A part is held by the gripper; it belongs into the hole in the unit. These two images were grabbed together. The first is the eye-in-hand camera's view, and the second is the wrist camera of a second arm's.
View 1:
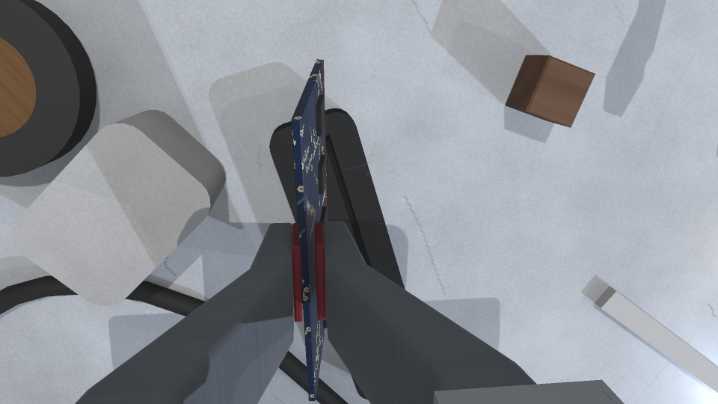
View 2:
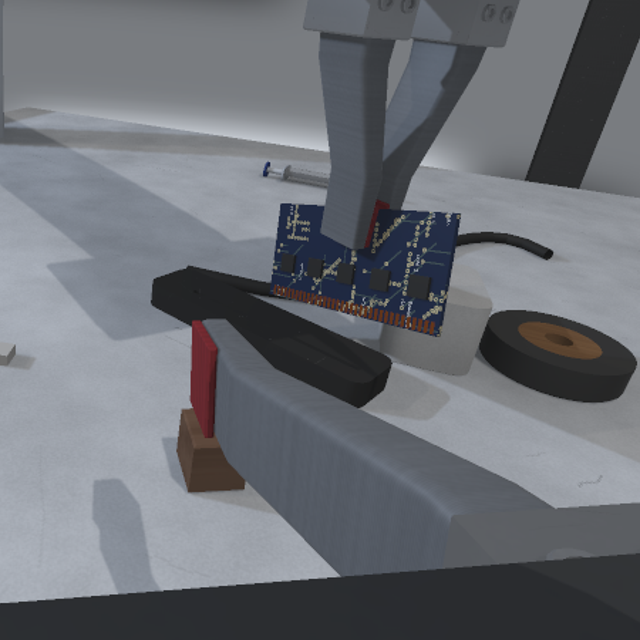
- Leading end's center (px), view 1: [323, 197]
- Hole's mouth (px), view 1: [362, 248]
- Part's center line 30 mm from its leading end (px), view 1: [308, 271]
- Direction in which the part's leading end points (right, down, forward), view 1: [0.05, -0.53, 0.85]
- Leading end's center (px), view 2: [342, 312]
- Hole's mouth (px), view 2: [268, 326]
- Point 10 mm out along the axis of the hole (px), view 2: [272, 301]
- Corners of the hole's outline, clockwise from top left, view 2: [194, 292], [197, 291], [358, 367], [355, 369]
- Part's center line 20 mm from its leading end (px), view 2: [350, 253]
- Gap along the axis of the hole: 14.1 mm
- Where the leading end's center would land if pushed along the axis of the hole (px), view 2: [333, 348]
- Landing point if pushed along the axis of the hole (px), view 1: [321, 183]

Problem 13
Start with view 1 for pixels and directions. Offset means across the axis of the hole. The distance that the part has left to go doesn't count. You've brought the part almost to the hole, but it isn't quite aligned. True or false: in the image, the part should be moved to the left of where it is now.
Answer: False

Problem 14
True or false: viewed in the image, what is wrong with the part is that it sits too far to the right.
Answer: False

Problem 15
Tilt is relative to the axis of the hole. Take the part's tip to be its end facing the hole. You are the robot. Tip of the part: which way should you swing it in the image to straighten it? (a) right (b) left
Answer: b

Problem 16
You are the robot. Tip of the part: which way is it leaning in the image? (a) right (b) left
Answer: a

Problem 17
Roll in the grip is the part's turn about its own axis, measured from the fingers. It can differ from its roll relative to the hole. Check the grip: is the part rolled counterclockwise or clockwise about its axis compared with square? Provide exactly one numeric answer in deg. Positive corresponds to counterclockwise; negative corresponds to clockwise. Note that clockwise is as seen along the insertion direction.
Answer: 1.1

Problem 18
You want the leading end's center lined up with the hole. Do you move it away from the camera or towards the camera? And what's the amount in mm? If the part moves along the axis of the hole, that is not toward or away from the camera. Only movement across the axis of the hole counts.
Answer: Away, 23.2 mm

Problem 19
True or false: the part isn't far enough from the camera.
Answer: True

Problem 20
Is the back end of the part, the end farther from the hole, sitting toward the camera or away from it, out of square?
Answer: Away from it

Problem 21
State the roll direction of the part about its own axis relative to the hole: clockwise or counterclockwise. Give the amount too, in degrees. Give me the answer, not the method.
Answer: Clockwise, 17.0°

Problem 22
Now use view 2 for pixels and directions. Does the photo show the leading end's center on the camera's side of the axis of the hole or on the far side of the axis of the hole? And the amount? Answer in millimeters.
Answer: Camera's side, 5.9 mm

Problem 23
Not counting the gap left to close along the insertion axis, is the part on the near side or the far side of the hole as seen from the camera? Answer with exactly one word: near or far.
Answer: near

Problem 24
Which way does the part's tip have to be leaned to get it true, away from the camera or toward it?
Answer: Away

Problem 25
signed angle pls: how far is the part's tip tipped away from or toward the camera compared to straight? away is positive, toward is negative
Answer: -16.8°
